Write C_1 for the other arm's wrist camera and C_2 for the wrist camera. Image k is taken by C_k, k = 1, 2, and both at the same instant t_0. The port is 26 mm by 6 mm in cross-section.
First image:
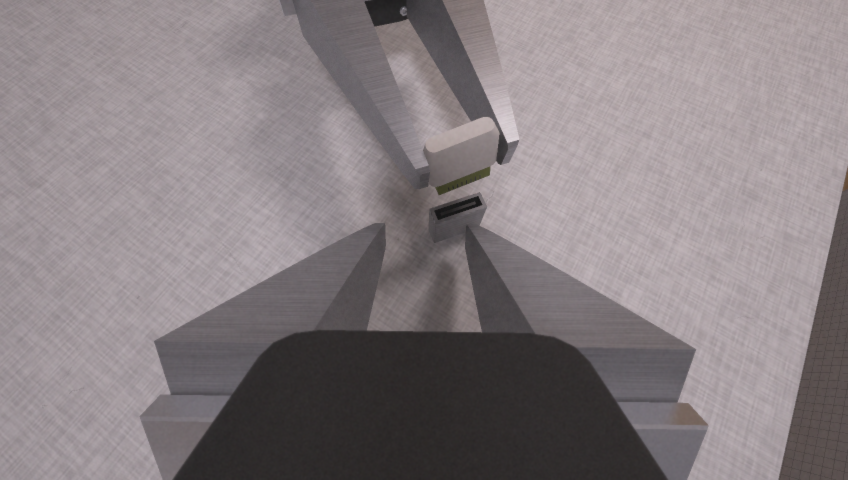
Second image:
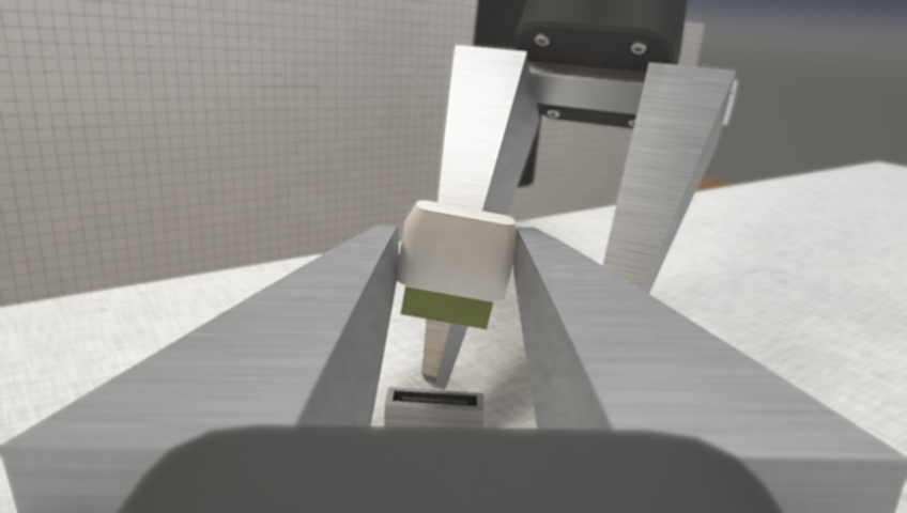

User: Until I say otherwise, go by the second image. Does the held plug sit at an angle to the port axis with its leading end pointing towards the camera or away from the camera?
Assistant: away
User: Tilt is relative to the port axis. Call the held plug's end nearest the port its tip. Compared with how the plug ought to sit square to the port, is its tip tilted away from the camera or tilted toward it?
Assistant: Away from the camera
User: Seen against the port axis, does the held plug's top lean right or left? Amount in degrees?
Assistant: right, 7°
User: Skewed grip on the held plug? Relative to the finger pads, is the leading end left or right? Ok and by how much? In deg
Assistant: left, 10°
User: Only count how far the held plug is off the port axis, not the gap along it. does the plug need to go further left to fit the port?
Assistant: yes
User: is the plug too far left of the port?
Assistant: no
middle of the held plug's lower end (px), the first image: (462, 181)
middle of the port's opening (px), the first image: (458, 207)
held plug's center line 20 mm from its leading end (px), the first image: (460, 155)
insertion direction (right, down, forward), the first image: [-0.01, 0.35, 0.94]
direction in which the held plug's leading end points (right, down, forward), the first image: [0.13, 0.36, 0.92]
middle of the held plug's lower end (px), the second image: (443, 318)
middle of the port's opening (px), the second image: (435, 398)
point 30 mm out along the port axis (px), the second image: (441, 309)
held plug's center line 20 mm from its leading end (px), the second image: (456, 256)
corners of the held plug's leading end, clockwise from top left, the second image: (401, 306), (486, 321), (486, 330), (399, 315)
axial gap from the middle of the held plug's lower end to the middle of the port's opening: 27.5 mm
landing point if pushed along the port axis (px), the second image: (438, 399)
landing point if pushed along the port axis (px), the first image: (456, 207)
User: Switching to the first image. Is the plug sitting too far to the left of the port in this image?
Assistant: Yes
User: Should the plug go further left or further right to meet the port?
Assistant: right
